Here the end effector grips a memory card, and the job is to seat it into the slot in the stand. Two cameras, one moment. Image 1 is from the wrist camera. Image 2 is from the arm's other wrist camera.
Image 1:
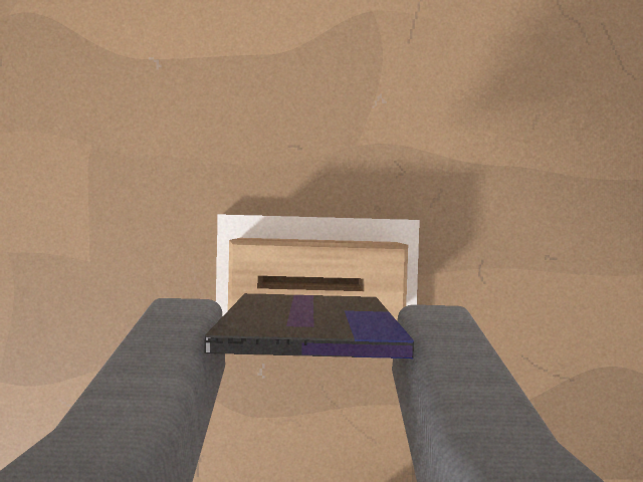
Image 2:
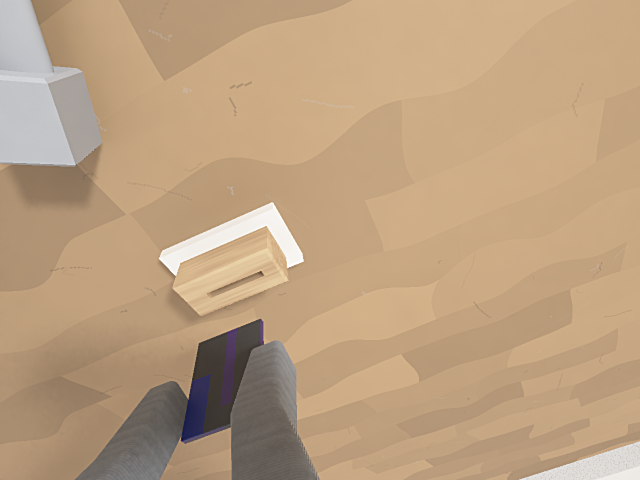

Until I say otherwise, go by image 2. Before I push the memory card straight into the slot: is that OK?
Yes. It's lined up and straight, so push it straight in.
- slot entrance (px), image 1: [310, 283]
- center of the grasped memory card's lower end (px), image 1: [310, 300]
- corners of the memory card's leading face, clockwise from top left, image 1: [244, 293], [376, 296], [375, 308], [244, 304]
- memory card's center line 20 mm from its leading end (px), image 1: [309, 324]
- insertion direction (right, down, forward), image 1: [0.00, -0.02, 1.00]
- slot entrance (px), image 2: [235, 284]
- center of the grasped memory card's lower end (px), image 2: [231, 332]
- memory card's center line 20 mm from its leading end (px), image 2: [225, 386]
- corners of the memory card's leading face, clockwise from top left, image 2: [198, 342], [260, 317], [263, 321], [202, 345]
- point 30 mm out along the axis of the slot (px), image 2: [229, 346]
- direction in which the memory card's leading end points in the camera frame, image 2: [-0.15, -0.58, 0.80]
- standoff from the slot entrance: 23.9 mm
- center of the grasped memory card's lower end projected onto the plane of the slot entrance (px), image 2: [235, 284]
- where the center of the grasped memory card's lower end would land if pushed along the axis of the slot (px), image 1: [310, 283]
